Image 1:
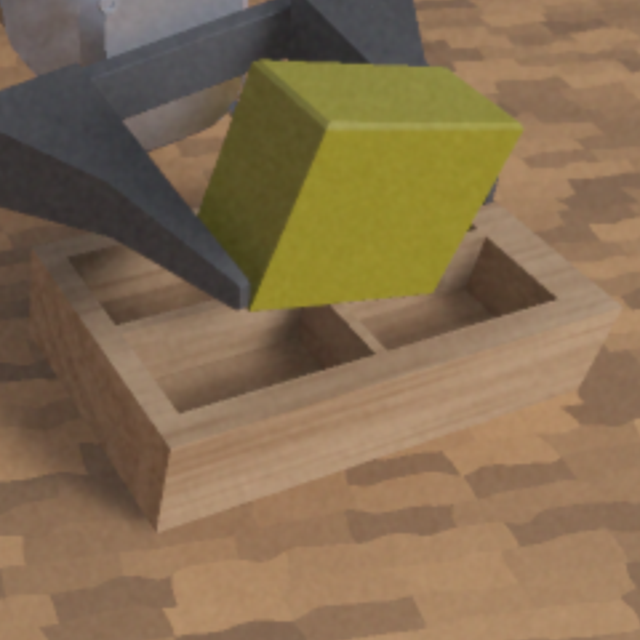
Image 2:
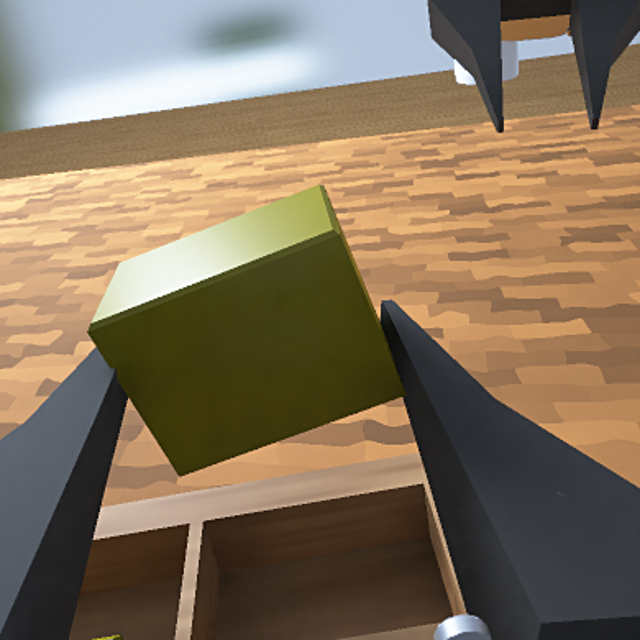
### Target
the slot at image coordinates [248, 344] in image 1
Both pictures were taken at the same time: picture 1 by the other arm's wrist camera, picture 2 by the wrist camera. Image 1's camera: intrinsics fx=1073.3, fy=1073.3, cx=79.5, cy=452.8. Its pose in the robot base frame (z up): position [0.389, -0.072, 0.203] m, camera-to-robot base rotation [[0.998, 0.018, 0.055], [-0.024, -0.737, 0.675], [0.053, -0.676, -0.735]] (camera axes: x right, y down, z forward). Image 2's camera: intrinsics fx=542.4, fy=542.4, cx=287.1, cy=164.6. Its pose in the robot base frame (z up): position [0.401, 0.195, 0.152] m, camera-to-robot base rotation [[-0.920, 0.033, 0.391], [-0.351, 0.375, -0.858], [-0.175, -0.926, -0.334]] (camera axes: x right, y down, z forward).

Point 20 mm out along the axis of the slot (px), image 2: [303, 498]

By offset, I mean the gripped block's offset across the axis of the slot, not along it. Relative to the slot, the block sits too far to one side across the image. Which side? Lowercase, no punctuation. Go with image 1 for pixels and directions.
right

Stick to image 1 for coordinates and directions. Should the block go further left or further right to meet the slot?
left

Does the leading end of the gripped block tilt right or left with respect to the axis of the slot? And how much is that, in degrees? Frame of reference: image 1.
Left, 9°
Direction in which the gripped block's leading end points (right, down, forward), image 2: [0.37, 0.87, 0.32]
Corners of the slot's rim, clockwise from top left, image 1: [121, 334], [310, 283], [376, 354], [178, 414]
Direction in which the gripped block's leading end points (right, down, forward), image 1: [-0.24, 0.72, 0.66]
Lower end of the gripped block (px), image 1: [310, 271]
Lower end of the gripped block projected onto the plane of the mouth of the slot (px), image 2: [312, 501]
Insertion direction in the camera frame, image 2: [0.18, 0.93, 0.33]
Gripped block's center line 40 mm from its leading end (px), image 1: [391, 96]
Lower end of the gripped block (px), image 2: [289, 396]
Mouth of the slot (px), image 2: [318, 563]

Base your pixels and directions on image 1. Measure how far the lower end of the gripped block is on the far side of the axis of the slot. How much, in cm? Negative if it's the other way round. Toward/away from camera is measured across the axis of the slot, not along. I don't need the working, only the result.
-1.1
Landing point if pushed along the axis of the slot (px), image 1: [281, 383]

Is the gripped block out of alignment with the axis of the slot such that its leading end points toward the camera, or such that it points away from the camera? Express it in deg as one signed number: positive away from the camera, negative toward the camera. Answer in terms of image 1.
-8
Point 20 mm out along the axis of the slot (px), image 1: [263, 279]

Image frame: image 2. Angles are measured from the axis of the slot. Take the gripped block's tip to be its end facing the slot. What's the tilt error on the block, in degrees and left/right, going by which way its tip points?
12° right

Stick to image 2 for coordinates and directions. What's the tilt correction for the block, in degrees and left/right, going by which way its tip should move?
12° left
